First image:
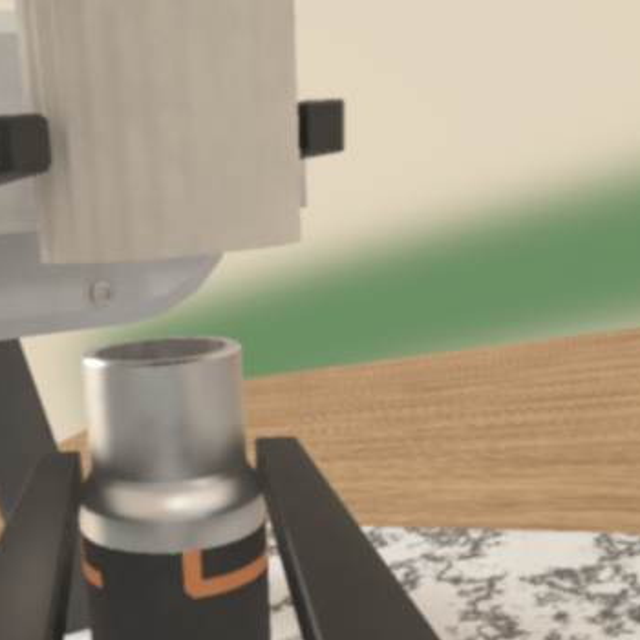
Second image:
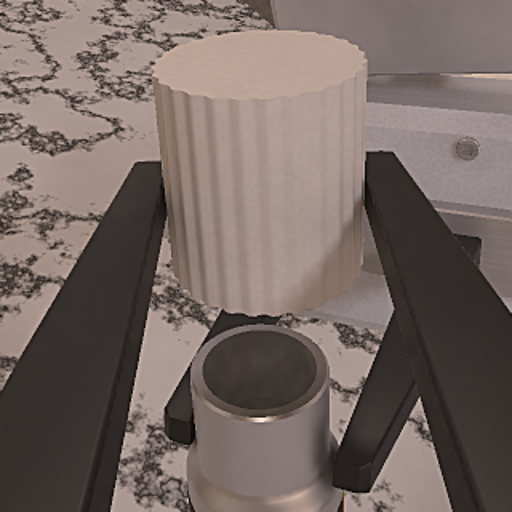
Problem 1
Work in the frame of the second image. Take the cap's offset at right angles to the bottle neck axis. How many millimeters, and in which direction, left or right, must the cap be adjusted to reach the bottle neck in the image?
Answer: 2 mm, left

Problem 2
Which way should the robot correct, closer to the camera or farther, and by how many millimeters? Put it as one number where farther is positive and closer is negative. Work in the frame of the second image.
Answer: -9 mm
